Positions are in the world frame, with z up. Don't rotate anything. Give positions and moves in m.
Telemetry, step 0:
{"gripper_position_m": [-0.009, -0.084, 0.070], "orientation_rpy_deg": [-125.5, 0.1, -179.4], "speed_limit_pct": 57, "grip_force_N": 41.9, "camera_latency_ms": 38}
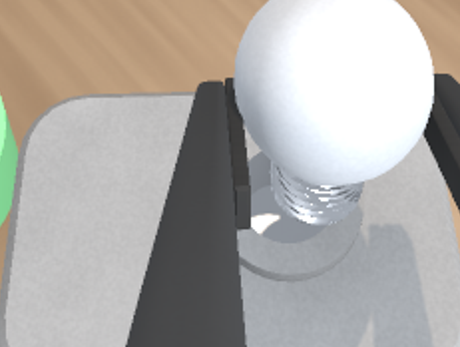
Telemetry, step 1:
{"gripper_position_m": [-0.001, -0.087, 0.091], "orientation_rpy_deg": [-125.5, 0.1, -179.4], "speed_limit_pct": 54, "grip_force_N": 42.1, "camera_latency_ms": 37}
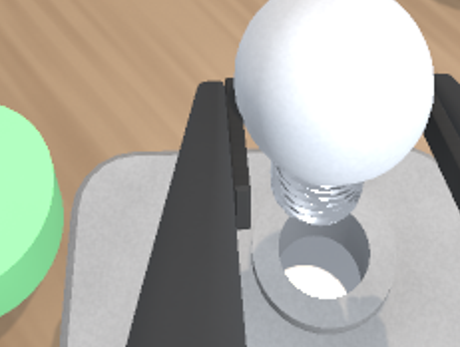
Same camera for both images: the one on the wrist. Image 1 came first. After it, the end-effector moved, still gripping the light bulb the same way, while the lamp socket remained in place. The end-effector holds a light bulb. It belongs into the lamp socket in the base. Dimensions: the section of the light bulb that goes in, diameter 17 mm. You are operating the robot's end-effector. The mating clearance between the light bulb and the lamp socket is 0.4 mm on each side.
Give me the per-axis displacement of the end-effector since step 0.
[0.008, -0.003, 0.021]
